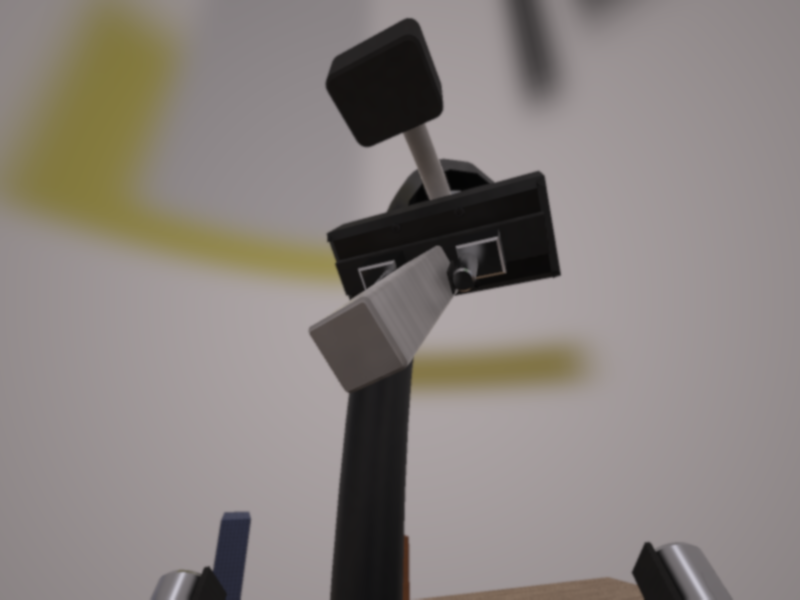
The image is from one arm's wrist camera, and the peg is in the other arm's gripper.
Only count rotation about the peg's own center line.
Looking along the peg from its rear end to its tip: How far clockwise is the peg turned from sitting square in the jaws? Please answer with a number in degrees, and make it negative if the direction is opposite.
+17
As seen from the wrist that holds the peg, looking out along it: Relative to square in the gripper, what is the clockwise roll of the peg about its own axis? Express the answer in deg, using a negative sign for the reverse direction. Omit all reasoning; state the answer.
+17
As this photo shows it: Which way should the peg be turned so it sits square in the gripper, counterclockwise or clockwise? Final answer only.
Clockwise
